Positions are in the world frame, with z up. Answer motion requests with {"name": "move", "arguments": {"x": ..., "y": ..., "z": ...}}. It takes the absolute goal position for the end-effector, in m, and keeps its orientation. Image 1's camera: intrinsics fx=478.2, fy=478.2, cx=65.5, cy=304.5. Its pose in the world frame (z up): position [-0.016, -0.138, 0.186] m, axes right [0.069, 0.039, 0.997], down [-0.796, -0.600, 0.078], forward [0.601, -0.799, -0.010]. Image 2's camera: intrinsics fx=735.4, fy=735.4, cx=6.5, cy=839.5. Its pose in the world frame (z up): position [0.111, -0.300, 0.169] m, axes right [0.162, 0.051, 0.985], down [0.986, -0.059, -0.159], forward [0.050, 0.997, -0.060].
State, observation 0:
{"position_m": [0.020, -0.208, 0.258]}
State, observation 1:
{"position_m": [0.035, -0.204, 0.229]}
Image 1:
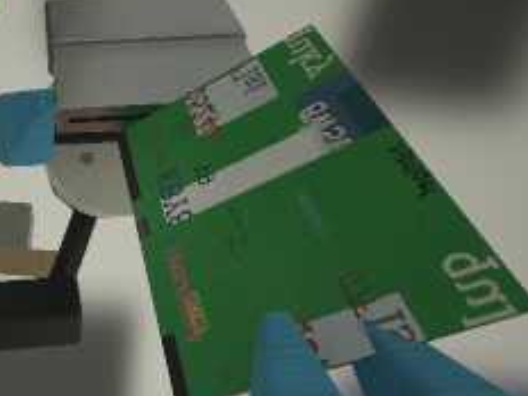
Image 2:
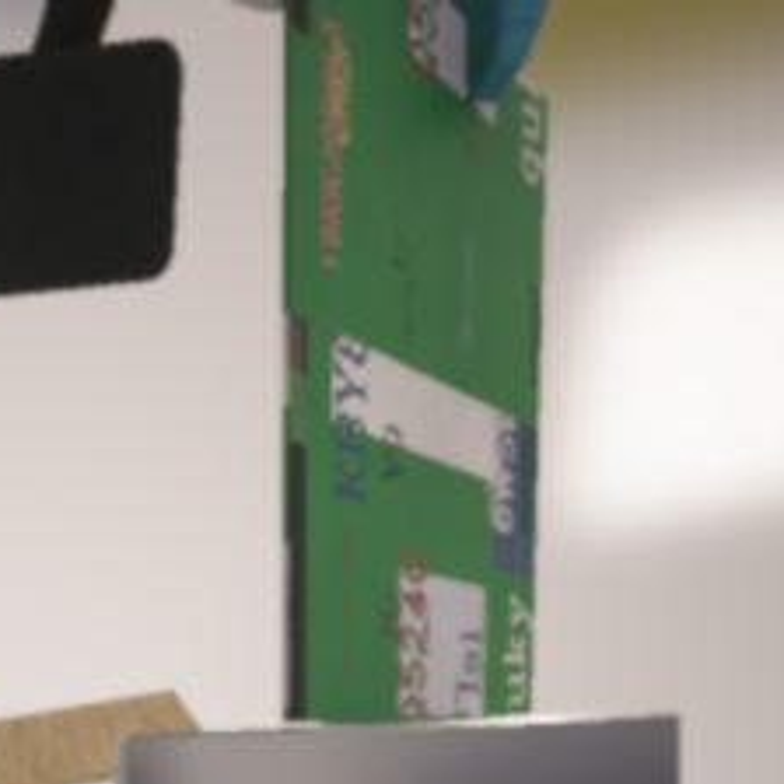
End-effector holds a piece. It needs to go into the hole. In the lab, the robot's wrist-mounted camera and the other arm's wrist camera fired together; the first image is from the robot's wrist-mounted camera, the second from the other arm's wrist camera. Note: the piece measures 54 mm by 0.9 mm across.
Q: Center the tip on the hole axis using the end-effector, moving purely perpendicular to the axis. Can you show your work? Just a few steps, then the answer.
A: Now at [0.035, -0.204, 0.229]
Move by [-0.001, -0.009, -0.009]
x: 0.035 - 0.001 = 0.034
y: -0.204 - 0.009 = -0.213
z: 0.229 - 0.009 = 0.220
=> {"name": "move", "arguments": {"x": 0.034, "y": -0.213, "z": 0.220}}
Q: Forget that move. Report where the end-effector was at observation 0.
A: [0.020, -0.208, 0.258]
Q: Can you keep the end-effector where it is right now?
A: {"name": "move", "arguments": {"x": 0.035, "y": -0.204, "z": 0.229}}
